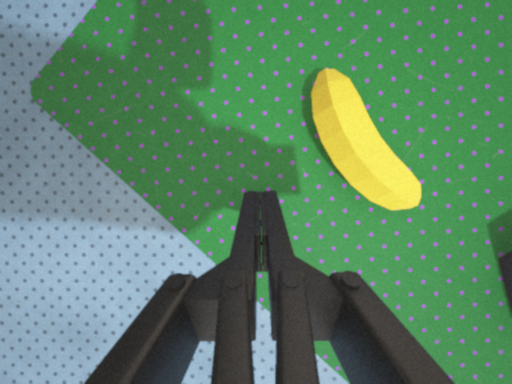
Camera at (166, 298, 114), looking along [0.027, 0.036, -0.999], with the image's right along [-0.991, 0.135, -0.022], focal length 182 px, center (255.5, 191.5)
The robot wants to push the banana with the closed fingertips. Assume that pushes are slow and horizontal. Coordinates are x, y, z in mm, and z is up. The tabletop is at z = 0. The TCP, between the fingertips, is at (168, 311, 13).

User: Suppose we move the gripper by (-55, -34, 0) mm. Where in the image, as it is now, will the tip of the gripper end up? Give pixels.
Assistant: (352, 133)

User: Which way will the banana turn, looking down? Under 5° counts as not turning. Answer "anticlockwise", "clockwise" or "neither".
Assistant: clockwise

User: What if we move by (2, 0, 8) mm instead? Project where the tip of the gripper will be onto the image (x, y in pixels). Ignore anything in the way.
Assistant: (256, 210)

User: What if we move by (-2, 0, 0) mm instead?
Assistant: (263, 207)
